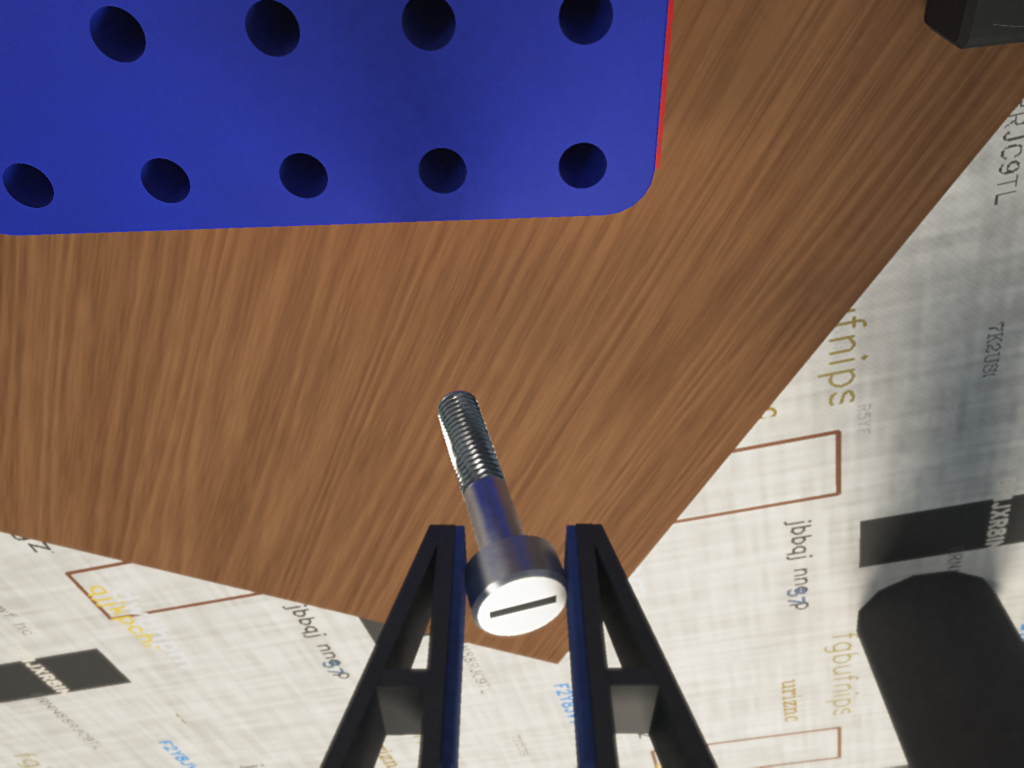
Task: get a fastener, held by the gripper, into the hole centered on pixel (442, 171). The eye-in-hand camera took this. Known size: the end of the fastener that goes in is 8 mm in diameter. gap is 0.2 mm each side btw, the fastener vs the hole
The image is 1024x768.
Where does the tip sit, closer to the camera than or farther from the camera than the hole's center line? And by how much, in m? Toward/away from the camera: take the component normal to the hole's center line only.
Farther, 0.0417 m

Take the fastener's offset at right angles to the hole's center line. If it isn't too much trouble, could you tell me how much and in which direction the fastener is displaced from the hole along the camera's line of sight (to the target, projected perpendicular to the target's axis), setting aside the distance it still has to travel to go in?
41.7 mm away from the camera

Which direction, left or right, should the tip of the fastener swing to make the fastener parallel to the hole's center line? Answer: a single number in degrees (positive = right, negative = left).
15

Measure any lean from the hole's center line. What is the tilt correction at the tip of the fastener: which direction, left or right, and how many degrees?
Right, 15°
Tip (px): (457, 405)
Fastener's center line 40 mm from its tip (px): (510, 569)
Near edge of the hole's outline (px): (444, 148)
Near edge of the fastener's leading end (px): (458, 389)
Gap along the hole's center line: 0.0124 m
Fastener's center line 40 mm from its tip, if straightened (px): (444, 574)
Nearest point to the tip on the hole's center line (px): (437, 203)
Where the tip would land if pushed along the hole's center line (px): (459, 366)
